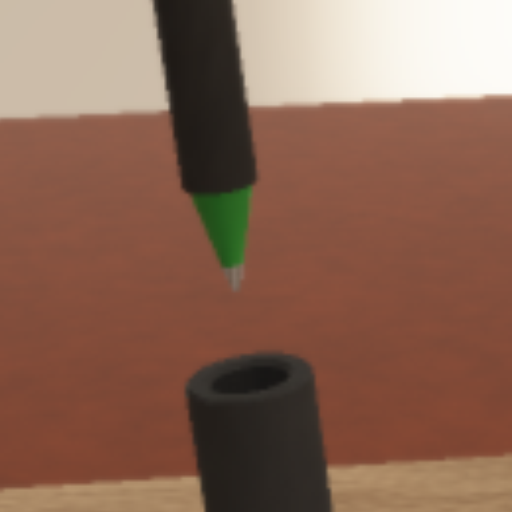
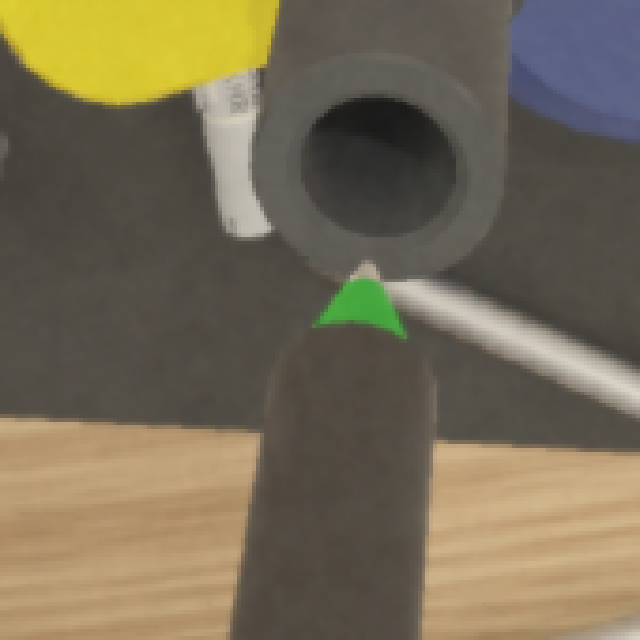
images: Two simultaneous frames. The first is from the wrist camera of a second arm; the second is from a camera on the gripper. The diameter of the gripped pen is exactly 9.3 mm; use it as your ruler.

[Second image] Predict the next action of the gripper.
It's lined up and straight, so slide it straight in.
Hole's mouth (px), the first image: [248, 375]
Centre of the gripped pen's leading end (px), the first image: [236, 289]
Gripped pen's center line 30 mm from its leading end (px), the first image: [200, 50]
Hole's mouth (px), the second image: [377, 174]
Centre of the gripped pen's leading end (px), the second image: [367, 268]
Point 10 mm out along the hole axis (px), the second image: [368, 254]
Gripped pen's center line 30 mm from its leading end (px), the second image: [333, 570]
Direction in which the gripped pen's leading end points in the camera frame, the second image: [-0.01, -0.66, 0.75]
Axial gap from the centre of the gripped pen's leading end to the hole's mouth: 1.14 cm
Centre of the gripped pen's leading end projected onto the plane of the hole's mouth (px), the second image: [378, 175]
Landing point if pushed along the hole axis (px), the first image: [249, 376]
